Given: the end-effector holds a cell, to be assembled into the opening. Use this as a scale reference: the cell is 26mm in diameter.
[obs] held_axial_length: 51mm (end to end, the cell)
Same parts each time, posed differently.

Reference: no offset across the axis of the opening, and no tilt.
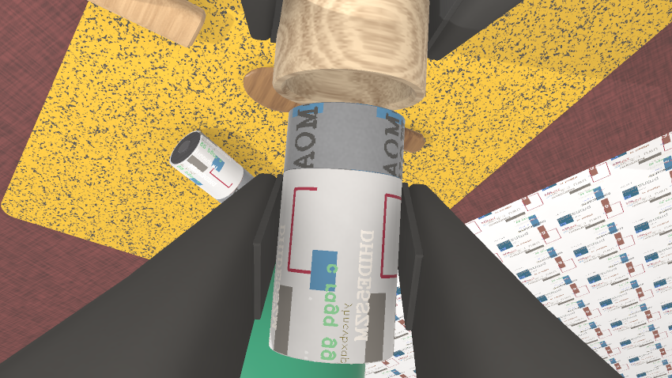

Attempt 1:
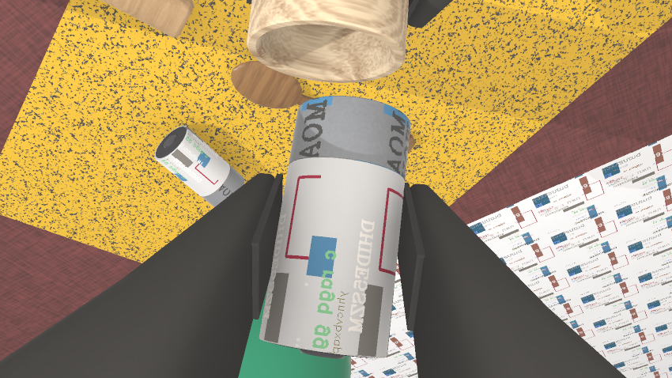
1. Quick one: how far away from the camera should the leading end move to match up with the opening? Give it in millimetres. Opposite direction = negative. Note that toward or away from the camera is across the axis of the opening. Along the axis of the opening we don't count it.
-8.3
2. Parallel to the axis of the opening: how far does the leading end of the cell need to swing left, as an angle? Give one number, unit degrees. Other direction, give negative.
+3
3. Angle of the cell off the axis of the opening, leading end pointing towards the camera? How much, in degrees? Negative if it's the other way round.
-6
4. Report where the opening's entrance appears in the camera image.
[325, 56]
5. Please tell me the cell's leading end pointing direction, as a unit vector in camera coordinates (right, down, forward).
[0.14, -0.95, 0.29]
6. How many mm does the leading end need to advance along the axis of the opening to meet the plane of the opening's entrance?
11.1 mm
